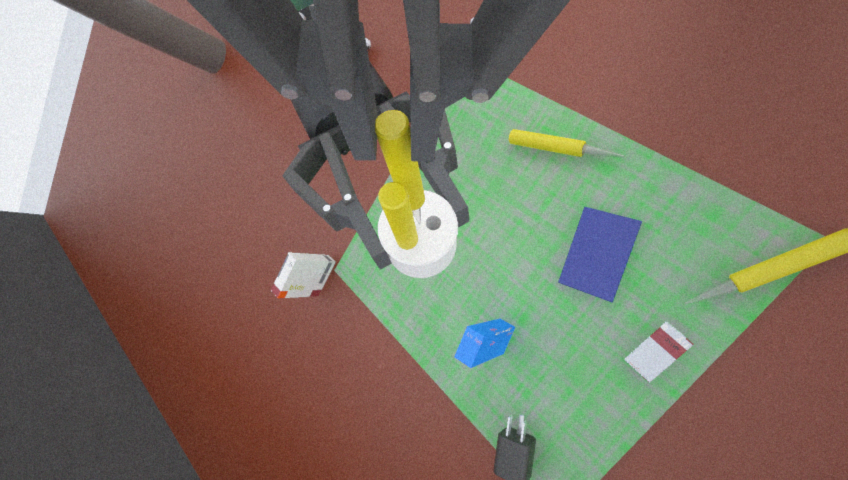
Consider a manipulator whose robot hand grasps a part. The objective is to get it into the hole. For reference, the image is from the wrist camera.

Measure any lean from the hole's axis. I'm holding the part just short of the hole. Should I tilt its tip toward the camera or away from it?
Away from the camera.

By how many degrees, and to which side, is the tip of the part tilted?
2° to the right

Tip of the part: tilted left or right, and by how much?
Right by 2°

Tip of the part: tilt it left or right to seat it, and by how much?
Left by 2°

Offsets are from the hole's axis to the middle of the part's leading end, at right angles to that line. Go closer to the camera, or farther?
Closer.

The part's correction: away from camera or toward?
Toward the camera.

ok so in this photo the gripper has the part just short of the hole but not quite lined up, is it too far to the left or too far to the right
too far to the left
